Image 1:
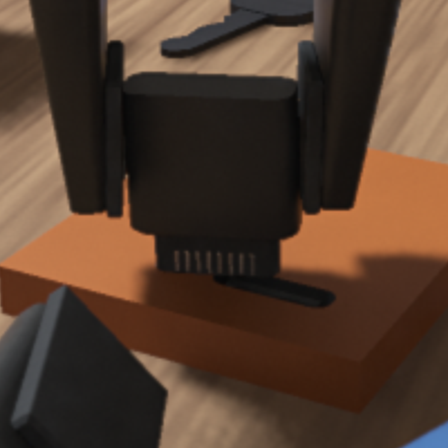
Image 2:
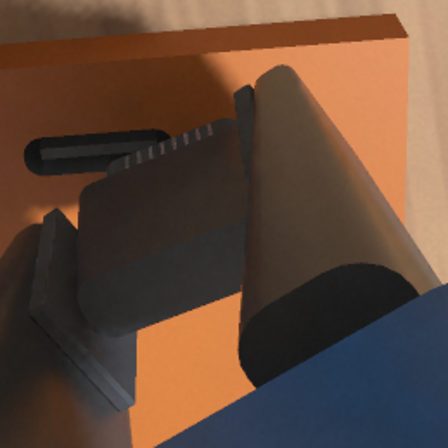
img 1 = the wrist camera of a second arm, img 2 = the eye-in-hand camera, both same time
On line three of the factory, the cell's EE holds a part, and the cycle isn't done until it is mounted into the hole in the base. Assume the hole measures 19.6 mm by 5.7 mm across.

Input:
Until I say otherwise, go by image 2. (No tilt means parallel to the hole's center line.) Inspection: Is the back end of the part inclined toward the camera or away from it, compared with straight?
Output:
The back end is inclined 2.4° toward the camera.
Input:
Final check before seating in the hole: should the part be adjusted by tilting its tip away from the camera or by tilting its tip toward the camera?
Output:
It should be adjusted by tilting its tip 2.4° toward the camera.
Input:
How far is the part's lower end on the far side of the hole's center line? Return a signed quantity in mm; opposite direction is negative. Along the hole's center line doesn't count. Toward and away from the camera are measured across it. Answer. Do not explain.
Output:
0.6
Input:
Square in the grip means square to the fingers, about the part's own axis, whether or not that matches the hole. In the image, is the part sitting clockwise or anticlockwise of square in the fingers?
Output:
clockwise
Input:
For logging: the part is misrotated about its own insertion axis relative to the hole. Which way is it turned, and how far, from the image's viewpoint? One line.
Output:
counterclockwise 18.4 degrees
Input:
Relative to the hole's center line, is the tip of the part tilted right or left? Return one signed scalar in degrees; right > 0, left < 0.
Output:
-0.4
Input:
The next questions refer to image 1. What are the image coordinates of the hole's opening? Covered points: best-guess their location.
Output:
(273, 287)
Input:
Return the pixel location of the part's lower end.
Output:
(218, 267)
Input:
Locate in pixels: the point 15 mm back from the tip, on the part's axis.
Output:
(214, 177)
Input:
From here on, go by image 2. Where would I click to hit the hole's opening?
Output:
(98, 152)
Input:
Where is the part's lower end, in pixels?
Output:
(174, 154)
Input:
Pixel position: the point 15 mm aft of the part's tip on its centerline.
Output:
(182, 209)
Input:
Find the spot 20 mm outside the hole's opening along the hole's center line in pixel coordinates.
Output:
(98, 234)
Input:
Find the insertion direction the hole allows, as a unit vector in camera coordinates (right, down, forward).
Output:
[-0.04, -0.44, 0.90]
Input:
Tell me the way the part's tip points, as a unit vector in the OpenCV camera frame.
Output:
[-0.04, -0.40, 0.92]
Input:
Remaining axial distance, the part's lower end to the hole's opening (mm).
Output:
0.5 mm
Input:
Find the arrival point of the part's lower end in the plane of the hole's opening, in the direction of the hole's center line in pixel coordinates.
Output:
(174, 153)
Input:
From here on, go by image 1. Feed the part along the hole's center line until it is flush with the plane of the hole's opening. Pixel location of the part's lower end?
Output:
(218, 270)
